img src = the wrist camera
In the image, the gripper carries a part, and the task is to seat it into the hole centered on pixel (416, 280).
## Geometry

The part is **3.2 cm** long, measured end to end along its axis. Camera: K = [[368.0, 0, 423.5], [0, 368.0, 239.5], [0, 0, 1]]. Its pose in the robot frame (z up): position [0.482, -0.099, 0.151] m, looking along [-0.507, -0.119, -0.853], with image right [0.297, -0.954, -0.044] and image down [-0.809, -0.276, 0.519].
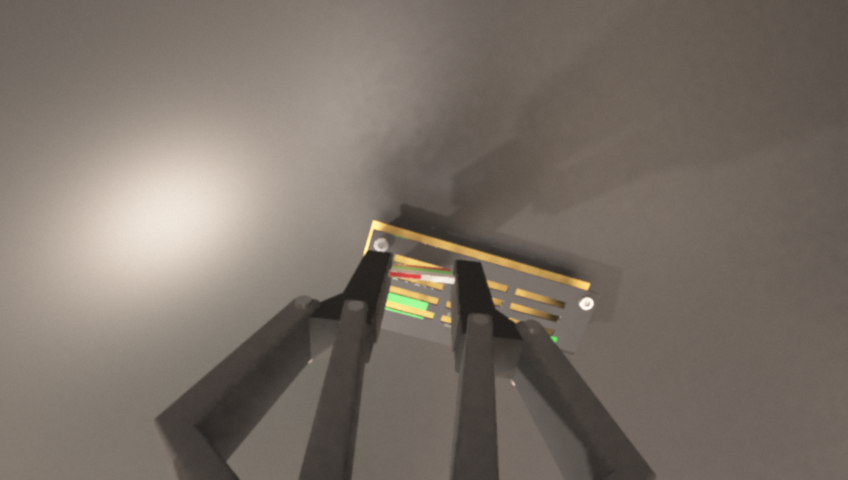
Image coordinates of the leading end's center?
(422, 268)
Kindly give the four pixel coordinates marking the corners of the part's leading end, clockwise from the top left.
(396, 263), (449, 268), (449, 273), (395, 267)
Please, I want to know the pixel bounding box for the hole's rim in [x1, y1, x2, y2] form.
[388, 269, 444, 291]
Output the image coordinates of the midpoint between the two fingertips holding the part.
(422, 272)
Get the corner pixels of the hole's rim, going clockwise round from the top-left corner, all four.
(390, 269), (444, 284), (442, 291), (388, 276)
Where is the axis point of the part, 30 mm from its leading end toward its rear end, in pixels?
(421, 276)
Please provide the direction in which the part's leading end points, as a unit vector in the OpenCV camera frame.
[0.01, -0.03, 1.00]
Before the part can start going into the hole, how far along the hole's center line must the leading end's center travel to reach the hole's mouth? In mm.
1.3 mm
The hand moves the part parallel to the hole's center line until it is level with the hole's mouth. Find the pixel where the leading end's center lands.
(422, 267)
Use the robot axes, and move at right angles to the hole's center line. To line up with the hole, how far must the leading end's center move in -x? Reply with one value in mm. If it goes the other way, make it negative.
+6.4
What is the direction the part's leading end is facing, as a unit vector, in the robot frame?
[-0.48, -0.12, -0.87]
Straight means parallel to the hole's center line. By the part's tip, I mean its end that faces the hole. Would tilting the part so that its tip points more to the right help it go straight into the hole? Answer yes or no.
no
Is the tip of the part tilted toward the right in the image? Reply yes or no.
yes
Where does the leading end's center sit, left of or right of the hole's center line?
Right
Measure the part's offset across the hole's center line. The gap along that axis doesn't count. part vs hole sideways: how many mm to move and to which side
3.3 mm, left
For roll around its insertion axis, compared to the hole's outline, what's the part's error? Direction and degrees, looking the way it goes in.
Counterclockwise 11°
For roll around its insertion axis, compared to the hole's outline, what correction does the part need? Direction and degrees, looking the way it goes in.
Clockwise 11°
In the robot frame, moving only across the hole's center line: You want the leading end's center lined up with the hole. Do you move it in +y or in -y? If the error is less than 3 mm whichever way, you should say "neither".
neither
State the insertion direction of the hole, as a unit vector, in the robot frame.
[-0.32, 0.00, -0.95]
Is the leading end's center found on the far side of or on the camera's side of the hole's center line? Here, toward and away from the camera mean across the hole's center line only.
Camera's side
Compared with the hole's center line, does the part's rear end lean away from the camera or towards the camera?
Towards
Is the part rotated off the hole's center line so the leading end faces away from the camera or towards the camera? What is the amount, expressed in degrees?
Away, 12 degrees
